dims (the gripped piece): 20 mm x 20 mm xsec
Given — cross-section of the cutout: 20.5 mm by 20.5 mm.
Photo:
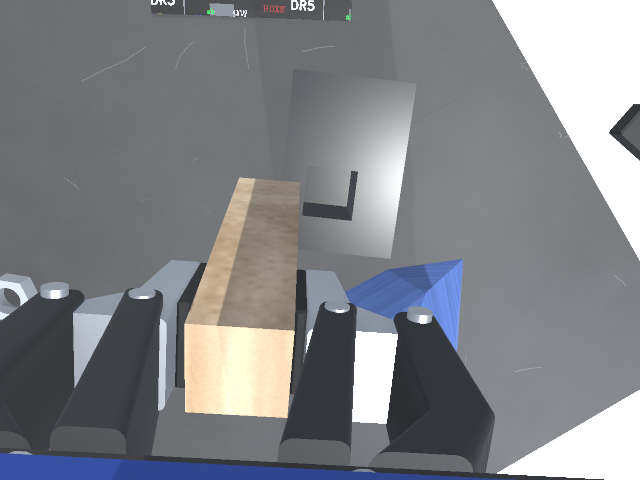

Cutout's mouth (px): (329, 193)
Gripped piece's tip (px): (267, 208)
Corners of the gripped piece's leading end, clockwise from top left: (239, 177), (299, 182), (295, 237), (237, 233)
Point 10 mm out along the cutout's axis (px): (330, 197)
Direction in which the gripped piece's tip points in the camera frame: [-0.02, -0.39, 0.92]
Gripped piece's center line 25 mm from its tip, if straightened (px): (262, 224)
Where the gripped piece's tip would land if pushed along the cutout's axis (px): (274, 189)
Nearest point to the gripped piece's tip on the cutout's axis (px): (334, 213)
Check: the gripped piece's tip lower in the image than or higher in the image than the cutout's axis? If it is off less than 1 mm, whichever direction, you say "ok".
Higher
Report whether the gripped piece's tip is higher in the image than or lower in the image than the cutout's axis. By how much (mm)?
1.8 mm higher
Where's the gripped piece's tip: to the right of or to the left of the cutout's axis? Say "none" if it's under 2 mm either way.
Left
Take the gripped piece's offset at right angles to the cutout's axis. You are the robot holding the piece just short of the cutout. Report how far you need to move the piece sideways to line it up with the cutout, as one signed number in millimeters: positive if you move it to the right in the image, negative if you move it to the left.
+22.4 mm
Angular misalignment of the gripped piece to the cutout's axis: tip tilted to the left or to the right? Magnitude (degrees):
0 deg
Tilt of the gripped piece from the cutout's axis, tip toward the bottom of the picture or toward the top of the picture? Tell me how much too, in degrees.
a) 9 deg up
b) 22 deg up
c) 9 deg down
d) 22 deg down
a
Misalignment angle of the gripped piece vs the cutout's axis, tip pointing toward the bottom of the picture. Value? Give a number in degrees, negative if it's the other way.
-9
